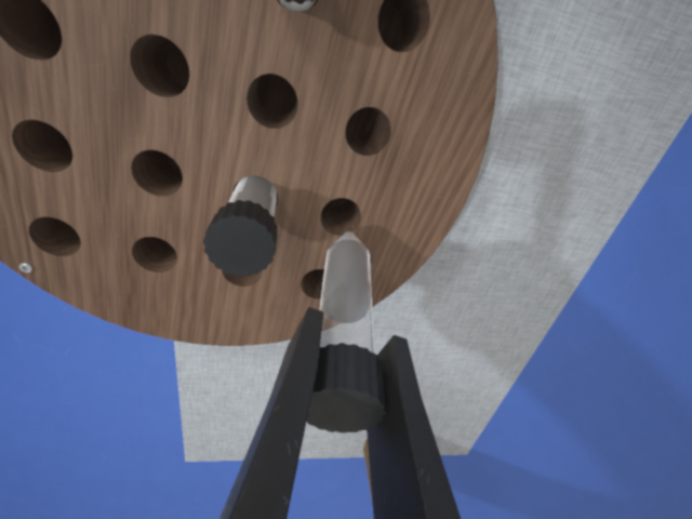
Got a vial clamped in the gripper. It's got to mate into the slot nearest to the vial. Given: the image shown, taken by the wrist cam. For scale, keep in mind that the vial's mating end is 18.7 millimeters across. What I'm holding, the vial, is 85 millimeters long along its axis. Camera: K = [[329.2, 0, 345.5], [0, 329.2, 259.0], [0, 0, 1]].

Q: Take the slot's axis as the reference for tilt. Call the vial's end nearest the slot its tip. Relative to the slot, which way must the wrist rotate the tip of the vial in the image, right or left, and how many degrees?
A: Left, 10 degrees
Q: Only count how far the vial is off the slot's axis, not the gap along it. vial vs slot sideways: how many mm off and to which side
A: 1.3 mm, right
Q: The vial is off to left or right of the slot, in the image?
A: Right
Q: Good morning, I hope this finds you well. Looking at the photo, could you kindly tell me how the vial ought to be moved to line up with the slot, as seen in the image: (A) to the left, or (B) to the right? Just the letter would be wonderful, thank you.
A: A
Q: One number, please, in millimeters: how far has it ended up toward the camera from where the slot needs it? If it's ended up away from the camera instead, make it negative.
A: -5.8 mm
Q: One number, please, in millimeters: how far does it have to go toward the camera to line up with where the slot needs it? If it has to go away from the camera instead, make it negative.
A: +5.8 mm
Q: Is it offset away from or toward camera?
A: Away
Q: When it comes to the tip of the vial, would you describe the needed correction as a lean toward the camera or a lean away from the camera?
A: Away
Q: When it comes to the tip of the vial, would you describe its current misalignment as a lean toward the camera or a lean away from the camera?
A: Toward
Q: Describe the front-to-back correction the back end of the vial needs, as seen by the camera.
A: Leaning toward the camera
